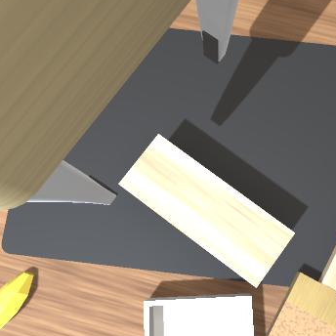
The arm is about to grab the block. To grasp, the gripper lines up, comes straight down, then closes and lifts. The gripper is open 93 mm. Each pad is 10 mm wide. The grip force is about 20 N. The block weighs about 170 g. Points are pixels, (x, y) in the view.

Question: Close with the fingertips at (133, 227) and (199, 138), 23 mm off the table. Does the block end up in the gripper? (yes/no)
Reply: yes
